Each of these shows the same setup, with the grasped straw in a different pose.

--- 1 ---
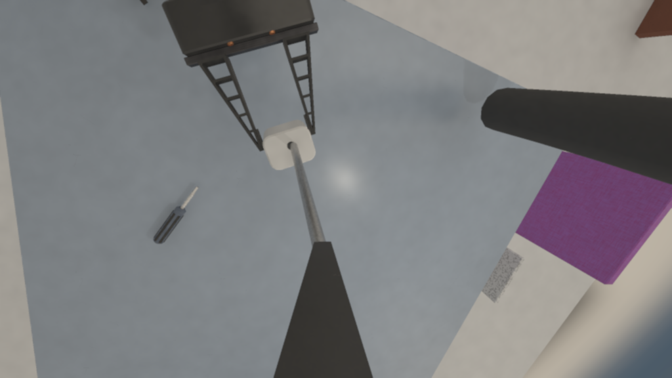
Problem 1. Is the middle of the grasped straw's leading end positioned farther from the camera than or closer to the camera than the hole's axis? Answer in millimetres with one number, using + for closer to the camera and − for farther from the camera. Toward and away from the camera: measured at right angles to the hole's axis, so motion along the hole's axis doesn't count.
-0.4
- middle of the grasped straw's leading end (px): (293, 146)
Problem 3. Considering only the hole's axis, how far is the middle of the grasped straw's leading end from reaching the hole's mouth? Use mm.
Unclear from this far: about 0 to 13 mm. A closer look would help.

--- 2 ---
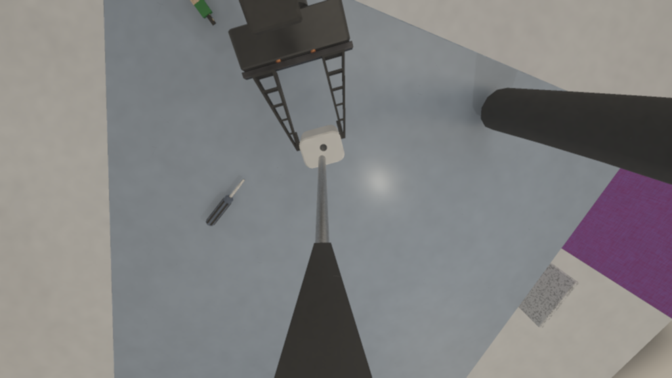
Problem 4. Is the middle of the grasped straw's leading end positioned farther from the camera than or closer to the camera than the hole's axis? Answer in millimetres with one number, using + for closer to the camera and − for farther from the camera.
-2.7
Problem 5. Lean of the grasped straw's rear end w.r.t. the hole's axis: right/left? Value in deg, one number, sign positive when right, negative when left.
-1.2
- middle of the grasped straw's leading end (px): (322, 158)
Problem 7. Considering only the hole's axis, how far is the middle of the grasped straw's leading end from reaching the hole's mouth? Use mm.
Unclear from this far: about 15 to 42 mm. A closer look would help.

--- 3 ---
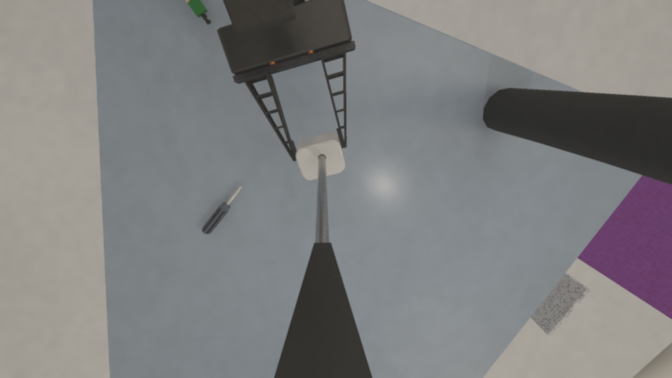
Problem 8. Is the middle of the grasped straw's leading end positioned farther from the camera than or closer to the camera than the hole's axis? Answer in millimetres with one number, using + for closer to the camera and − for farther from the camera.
0.0
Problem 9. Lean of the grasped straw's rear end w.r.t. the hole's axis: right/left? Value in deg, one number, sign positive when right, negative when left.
0.0
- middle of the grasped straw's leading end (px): (322, 158)
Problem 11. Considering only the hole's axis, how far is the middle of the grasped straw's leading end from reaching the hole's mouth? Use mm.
Unclear from this far: about 0 to 14 mm. A closer look would help.
